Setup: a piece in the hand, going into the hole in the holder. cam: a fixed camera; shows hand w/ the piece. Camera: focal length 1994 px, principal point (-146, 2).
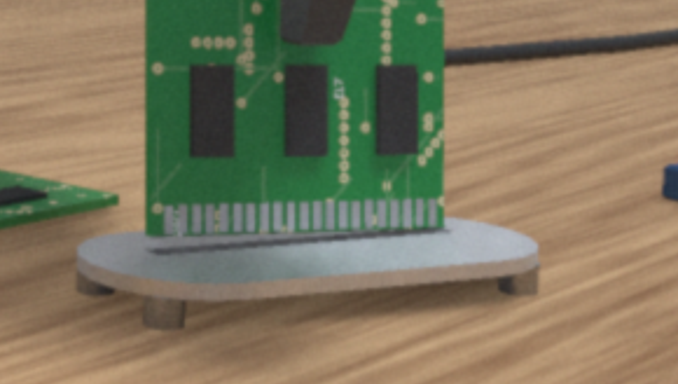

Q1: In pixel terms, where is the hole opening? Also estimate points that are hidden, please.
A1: (303, 240)
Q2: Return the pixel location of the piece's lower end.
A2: (298, 232)
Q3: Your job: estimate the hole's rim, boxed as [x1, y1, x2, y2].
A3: [143, 226, 454, 255]
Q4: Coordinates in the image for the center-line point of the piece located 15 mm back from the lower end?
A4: (298, 117)
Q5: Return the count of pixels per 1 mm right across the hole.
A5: 7.9
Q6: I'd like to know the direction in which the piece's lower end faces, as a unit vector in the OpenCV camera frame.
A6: [0.00, 1.00, -0.02]
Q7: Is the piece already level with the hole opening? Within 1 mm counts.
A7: Yes
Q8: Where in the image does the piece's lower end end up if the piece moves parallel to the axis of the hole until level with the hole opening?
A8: (298, 238)
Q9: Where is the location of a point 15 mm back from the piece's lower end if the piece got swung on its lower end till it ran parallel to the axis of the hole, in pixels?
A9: (305, 119)
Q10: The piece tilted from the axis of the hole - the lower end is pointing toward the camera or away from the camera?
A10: Toward
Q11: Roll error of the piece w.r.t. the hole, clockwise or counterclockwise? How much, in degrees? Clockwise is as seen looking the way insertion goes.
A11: Clockwise, 3°
